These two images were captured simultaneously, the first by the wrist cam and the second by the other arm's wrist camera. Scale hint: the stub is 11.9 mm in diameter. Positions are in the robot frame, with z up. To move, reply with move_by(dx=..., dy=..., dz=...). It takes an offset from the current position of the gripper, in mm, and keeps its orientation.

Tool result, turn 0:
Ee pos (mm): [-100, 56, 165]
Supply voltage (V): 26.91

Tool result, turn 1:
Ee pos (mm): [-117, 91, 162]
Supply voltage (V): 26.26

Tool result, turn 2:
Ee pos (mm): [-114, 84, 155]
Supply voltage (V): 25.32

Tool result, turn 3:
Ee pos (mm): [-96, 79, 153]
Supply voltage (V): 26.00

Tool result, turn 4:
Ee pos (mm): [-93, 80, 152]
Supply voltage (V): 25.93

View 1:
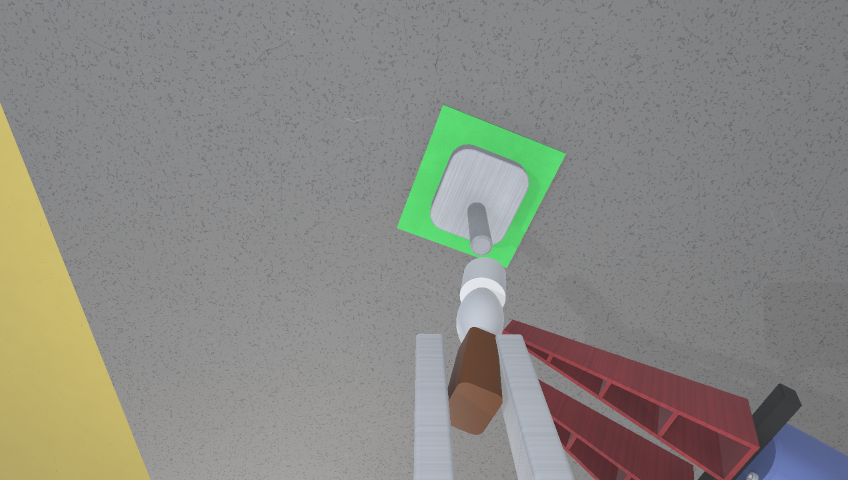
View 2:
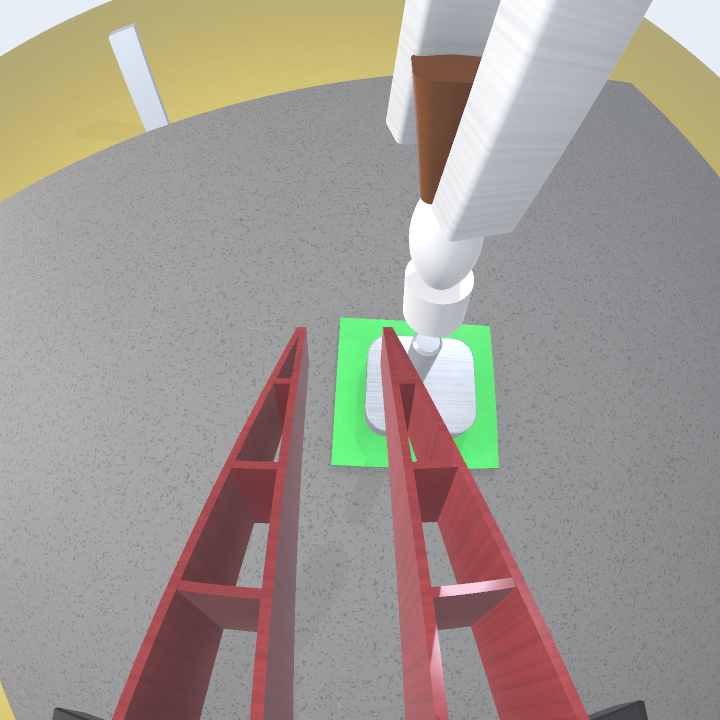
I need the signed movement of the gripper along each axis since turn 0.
[7, 24, -13]
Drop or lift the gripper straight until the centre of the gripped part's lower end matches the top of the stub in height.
move_by(dx=0, dy=0, dz=-26)
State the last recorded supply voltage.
25.93 V
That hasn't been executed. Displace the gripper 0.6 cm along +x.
move_by(dx=6, dy=0, dz=0)
